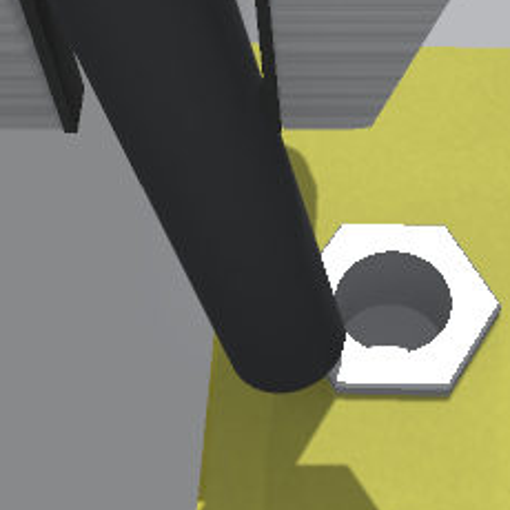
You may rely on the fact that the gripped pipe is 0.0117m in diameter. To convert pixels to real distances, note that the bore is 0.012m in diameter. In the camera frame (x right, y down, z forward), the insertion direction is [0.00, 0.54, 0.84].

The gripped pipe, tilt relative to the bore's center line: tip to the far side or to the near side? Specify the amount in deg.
5 deg to the near side
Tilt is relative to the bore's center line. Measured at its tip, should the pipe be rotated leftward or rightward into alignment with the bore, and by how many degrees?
Leftward, 10°
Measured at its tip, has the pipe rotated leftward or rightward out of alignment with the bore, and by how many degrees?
Rightward, 10°
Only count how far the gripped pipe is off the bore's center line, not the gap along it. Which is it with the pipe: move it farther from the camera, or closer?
Move it farther from the camera, 5 mm.
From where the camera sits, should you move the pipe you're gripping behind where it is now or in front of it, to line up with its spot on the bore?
Behind
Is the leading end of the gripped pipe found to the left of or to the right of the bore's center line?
Left
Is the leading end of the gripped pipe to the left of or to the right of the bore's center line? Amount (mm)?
11 mm left
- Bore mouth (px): (393, 300)
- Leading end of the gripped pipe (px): (287, 340)
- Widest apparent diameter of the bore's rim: 118 px
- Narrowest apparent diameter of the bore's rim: 102 px
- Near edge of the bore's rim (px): (395, 353)
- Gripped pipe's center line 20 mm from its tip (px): (235, 216)
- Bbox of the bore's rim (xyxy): [334, 251, 452, 353]
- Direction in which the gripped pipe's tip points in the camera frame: [0.17, 0.59, 0.79]
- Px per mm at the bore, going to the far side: 8.6
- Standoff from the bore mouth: 1 mm
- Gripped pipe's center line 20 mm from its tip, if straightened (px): (275, 229)
